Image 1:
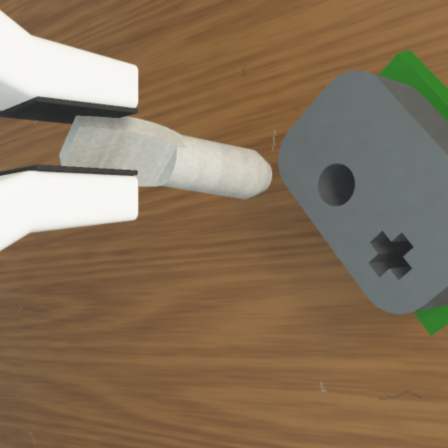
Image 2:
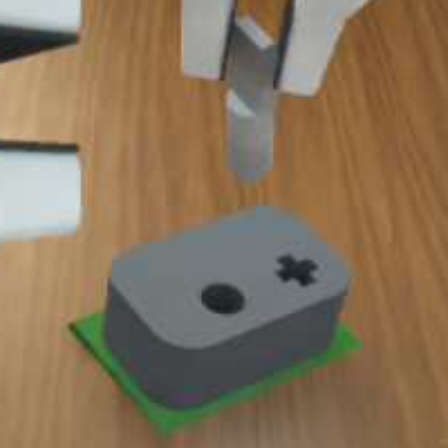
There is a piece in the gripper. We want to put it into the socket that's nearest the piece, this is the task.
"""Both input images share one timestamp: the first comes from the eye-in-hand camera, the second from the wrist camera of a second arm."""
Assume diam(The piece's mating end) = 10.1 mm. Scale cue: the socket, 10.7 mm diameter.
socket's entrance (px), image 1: (336, 184)
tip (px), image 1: (262, 177)
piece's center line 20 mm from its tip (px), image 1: (178, 161)
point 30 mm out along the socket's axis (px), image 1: (259, 178)
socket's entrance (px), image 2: (223, 298)
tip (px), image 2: (248, 171)
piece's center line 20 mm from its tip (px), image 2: (250, 109)
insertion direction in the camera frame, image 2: [-0.13, 0.75, 0.65]
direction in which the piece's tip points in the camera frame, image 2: [0.02, 0.58, 0.81]
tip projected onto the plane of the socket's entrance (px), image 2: (224, 286)
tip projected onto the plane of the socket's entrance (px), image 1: (351, 184)
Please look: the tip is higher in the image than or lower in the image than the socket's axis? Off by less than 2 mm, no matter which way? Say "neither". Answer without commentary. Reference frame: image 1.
neither
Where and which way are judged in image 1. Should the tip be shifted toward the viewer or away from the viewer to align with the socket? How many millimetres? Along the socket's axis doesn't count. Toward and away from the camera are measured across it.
4 mm away
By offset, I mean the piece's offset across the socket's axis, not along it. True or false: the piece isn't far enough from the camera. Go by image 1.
True
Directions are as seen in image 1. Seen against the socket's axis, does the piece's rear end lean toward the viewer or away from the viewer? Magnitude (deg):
15° away
